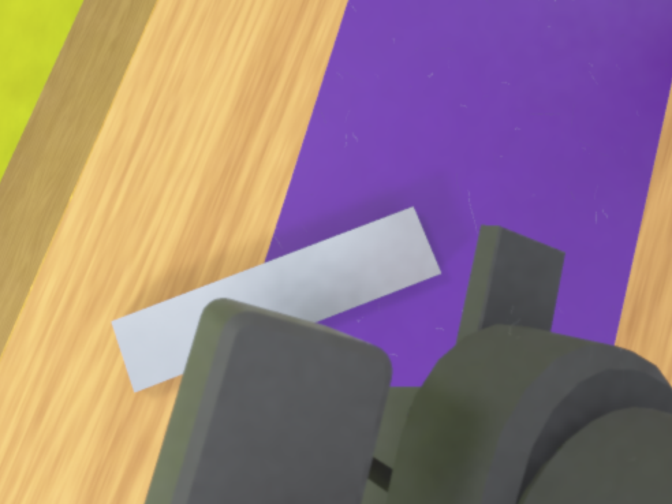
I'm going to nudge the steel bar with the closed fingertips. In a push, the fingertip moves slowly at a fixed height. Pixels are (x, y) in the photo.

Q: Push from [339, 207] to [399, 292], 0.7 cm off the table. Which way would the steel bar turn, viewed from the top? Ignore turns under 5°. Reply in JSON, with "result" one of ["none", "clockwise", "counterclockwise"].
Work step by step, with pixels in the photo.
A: In the photo, it goes mostly down.
The center of mass is at [277, 297].
The push's line passes right of the center of mass.
Pushing down, right of the center of mass, turns it clockwise.
Answer: {"result": "clockwise"}
